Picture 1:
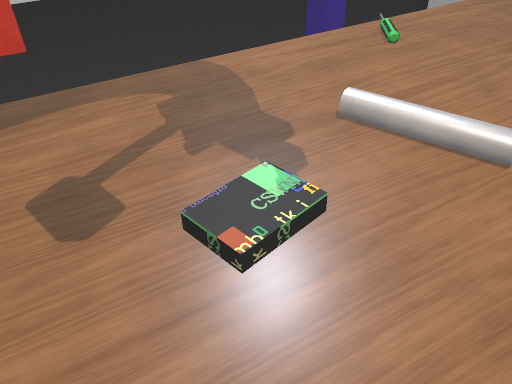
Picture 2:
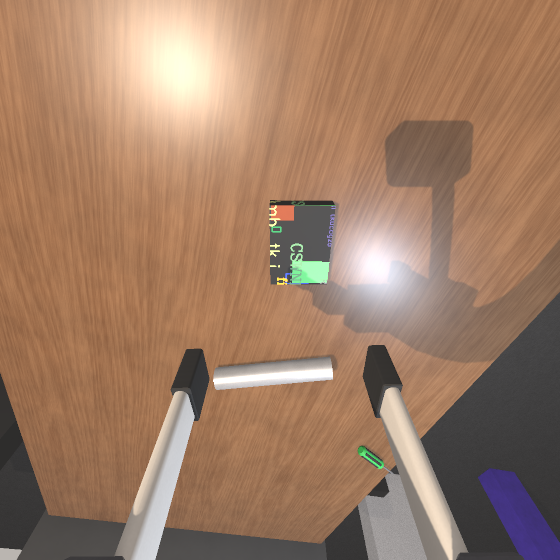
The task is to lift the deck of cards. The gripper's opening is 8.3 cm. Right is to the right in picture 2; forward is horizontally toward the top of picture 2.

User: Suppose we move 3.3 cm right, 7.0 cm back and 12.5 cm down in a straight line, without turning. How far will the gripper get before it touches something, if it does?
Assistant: All the way
